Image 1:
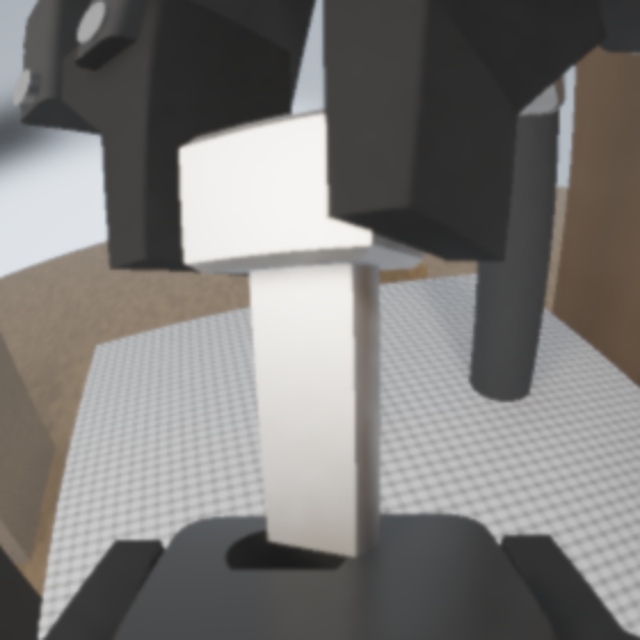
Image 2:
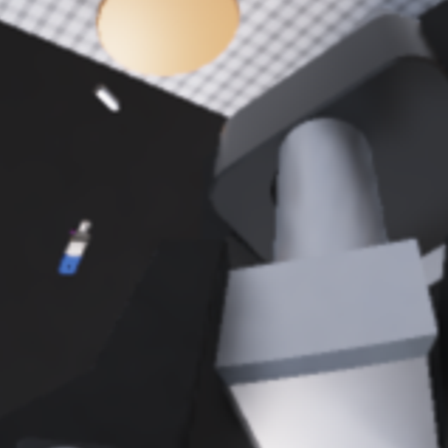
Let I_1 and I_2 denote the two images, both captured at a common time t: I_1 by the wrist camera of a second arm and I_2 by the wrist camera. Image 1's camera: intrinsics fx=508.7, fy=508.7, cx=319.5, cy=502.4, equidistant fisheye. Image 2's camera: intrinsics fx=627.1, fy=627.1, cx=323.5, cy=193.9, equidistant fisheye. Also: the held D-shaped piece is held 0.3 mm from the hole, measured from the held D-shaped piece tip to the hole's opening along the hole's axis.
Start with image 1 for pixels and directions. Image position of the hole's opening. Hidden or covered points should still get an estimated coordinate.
(286, 552)

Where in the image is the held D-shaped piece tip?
(324, 534)

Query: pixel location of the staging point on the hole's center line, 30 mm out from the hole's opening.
(273, 219)

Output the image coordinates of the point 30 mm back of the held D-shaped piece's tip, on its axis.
(312, 220)

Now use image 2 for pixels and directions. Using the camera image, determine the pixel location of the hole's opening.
(317, 191)

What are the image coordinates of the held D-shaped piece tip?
(325, 159)

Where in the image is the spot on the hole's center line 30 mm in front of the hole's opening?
(326, 379)

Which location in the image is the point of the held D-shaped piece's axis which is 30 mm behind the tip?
(338, 350)

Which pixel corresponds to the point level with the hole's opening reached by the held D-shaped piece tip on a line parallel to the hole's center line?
(325, 158)

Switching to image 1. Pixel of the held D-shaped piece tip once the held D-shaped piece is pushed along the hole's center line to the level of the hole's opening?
(324, 536)

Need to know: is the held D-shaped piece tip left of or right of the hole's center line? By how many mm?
Right, 4 mm

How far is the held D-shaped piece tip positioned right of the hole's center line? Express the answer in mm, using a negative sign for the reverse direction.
4

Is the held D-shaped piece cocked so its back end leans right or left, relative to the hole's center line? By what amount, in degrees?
Left, 1°

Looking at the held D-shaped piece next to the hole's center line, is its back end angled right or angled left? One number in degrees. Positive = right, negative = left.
-1

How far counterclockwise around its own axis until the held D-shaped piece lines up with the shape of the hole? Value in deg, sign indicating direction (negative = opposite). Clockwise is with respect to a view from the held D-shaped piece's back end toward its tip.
24

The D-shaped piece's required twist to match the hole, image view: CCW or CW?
CCW

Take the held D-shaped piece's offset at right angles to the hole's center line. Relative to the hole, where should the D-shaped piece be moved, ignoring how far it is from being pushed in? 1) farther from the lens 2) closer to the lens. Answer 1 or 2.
2

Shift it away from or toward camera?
Toward
